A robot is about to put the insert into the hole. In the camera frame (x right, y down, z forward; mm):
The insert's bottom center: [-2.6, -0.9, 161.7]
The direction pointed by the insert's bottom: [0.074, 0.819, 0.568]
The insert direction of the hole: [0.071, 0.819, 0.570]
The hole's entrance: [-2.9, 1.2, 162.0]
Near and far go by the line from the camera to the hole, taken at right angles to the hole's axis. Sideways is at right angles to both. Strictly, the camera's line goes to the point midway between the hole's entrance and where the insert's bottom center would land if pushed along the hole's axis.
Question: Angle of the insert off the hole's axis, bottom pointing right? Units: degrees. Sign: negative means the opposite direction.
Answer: 0
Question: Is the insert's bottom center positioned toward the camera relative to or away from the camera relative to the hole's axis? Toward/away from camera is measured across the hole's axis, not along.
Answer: away
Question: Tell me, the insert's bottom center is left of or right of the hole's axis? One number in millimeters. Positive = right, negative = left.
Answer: 0.5
